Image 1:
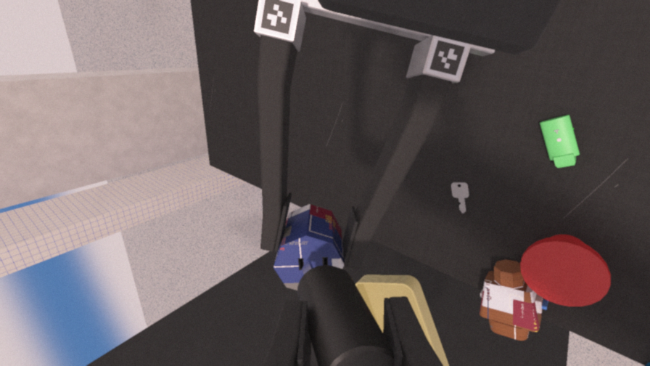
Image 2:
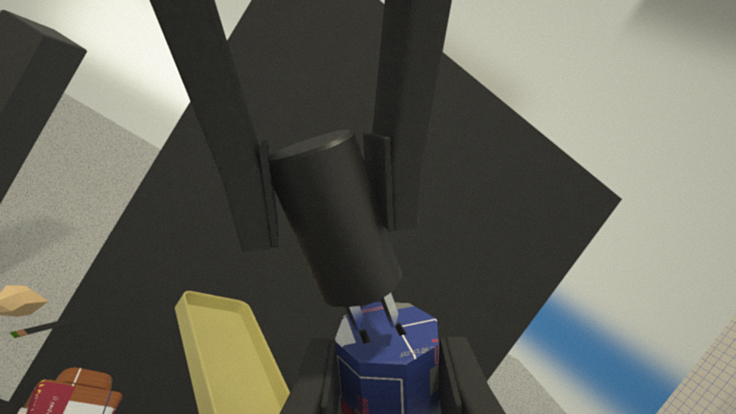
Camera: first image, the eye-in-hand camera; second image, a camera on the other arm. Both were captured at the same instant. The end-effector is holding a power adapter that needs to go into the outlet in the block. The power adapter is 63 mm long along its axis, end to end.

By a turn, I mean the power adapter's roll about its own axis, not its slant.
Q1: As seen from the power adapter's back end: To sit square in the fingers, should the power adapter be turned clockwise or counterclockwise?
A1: Counterclockwise
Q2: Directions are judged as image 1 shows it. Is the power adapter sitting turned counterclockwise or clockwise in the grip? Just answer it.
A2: Clockwise
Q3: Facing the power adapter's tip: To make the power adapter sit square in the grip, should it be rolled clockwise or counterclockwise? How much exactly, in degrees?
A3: 30.0° clockwise
